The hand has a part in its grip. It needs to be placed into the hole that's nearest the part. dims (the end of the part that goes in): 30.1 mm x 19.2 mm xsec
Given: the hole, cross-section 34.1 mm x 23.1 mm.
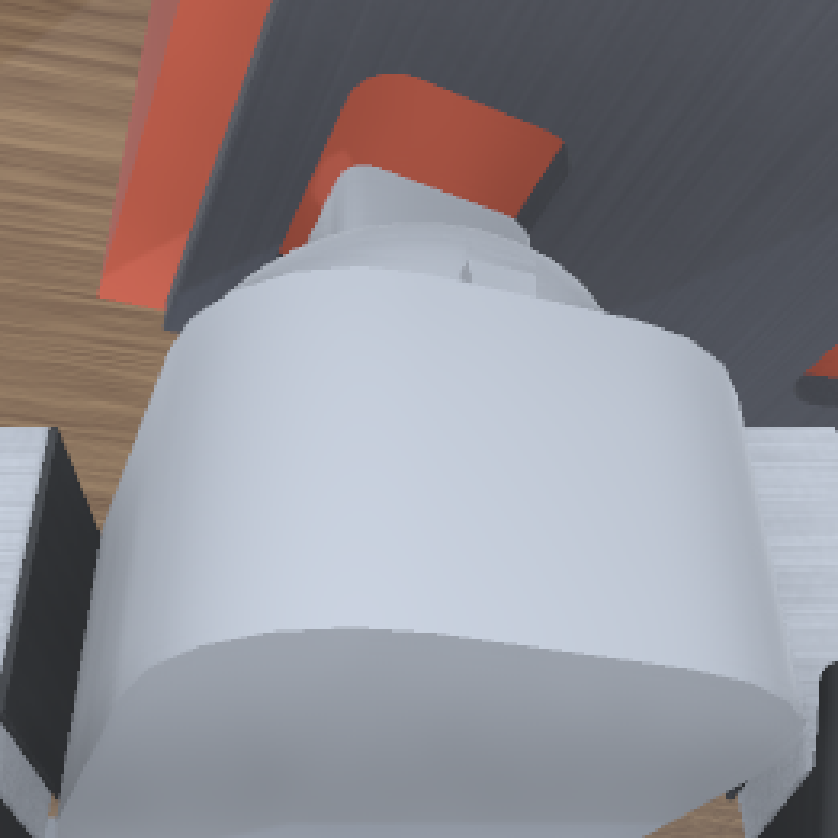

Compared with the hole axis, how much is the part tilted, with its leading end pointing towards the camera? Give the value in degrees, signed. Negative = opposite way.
0
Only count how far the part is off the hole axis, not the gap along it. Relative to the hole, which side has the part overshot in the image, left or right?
Left
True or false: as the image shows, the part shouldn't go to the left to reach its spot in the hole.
True
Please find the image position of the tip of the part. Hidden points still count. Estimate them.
[391, 279]
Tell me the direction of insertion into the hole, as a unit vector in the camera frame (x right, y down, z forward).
[0.00, -0.78, 0.62]
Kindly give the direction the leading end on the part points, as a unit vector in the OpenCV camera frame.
[0.00, -0.78, 0.62]
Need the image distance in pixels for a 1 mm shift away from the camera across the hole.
6.6
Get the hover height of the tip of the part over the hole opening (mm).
8 mm
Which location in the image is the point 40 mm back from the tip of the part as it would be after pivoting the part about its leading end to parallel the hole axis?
[391, 694]
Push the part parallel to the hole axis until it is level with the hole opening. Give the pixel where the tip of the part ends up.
[392, 213]
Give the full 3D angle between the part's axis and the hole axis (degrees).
0 degrees
